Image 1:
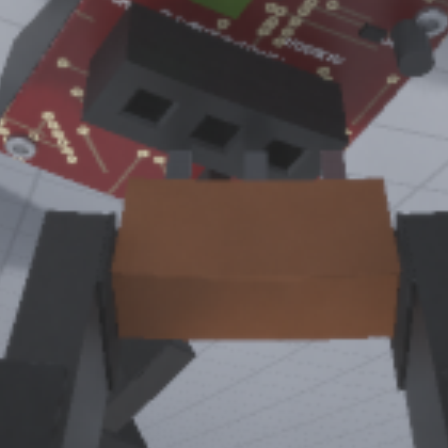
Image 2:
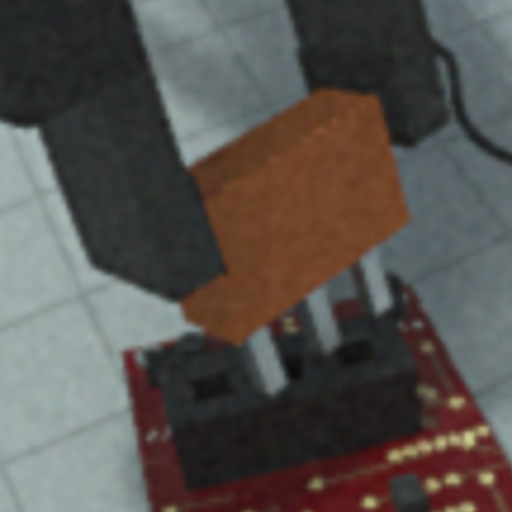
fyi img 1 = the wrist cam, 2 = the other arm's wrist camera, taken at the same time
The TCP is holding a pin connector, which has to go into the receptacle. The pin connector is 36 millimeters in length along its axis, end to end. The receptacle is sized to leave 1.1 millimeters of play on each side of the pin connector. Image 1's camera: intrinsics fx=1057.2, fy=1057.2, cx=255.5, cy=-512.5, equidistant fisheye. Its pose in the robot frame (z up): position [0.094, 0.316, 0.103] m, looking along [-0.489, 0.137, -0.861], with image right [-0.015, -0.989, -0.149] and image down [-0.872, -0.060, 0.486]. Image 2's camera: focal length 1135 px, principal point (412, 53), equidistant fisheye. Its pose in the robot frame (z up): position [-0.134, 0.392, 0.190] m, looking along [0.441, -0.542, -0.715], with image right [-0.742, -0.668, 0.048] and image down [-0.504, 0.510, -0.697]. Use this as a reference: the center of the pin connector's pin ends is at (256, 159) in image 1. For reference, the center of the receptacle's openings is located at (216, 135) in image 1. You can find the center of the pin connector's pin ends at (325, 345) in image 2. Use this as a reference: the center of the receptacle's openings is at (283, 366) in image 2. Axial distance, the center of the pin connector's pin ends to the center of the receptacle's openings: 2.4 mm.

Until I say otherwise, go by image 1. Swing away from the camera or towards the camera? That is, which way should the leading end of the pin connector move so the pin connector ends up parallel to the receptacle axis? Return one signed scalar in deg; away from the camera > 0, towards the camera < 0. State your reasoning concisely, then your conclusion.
If it were straight, the pin connector would be seen about 48° from end-on
It's seen about 36° from end-on
Its back end leans 48 - 36 = 12° towards the camera, so its leading end points away from the camera
Final answer: -12

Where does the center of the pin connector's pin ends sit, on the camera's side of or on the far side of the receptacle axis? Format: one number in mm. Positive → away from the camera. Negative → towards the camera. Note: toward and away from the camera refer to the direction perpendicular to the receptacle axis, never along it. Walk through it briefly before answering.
Image 1: leading end at (256, 159), receptacle at (216, 135)
Image 2: leading end at (325, 345), receptacle at (283, 366)
Let g be the gap along the axis, d the offset away from image 1's camera, and s the offset to the right in image 1
s ≈ 6.2 mm
In image 1 it looks 4.2 mm out along the axis: 0.72 g + 0.69 d - 0.02 s = 4.2
In image 2 it looks 2.2 mm out along the axis: 0.76 g - 0.52 d + 0.39 s = 2.2
Solving: g = 2.3 mm, d = 3.8 mm
Final answer: +3.8

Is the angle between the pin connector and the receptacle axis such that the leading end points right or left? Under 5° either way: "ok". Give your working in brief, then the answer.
Leading end at (256, 159)
30 mm back along its center line: (256, 280)
If it were straight, that would be at (263, 305)
The difference has a component of 6.9 px left
At about 7.36 px/mm, that's 6.9 / 7.36 = 0.9 mm
Its back end leans asin(0.9 / 30) = 2° that way, so its leading end points right
Final answer: ok

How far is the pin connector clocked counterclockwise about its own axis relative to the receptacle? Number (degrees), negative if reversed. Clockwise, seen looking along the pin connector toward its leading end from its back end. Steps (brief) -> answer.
Across its leading end, its midline runs from (169, 158) to (342, 158)
Matched to the receptacle, that would run from (179, 125) to (330, 190)
So it's rolled about 30° counterclockwise
Final answer: +30

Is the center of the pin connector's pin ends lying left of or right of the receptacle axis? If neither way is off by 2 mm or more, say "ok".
Right

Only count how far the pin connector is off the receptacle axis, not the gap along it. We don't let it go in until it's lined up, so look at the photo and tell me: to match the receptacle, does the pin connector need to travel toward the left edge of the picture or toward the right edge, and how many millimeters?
Toward the left edge, 6.2 mm

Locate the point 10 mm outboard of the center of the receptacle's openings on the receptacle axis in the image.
(216, 179)

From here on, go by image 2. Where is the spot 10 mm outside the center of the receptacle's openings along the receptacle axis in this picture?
(275, 318)

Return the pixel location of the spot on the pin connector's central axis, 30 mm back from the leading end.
(272, 182)

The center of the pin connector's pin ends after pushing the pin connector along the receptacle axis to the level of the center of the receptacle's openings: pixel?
(327, 356)

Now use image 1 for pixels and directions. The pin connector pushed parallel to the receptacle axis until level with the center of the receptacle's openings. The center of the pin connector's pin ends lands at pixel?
(255, 149)

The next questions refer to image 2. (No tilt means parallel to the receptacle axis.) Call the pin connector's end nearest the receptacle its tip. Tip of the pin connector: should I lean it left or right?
Left.
